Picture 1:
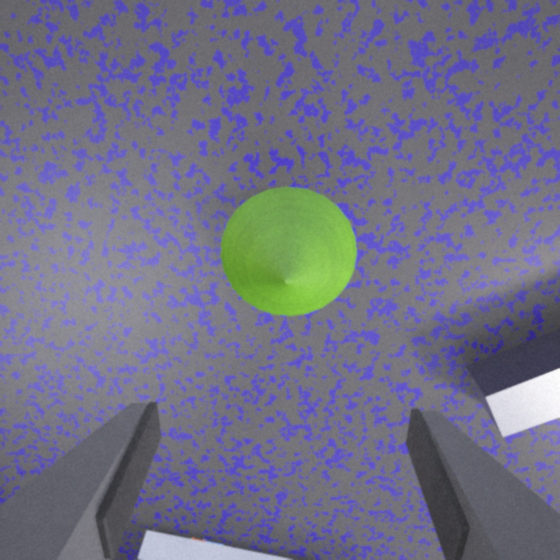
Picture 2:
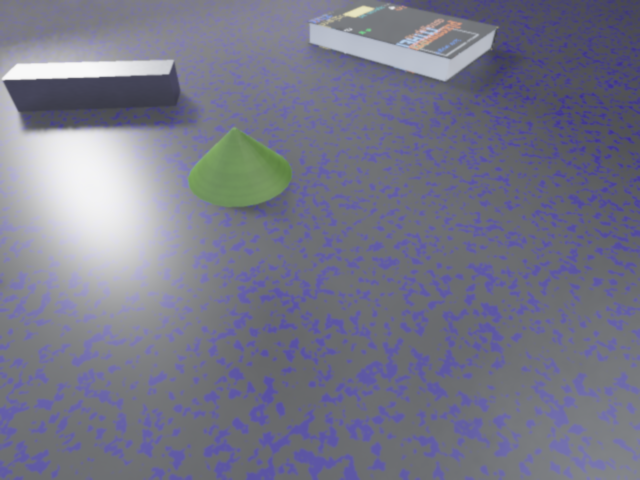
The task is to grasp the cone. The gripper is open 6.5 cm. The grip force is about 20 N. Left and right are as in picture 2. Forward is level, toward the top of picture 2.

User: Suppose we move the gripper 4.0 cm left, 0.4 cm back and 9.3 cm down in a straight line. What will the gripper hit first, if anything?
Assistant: Nothing
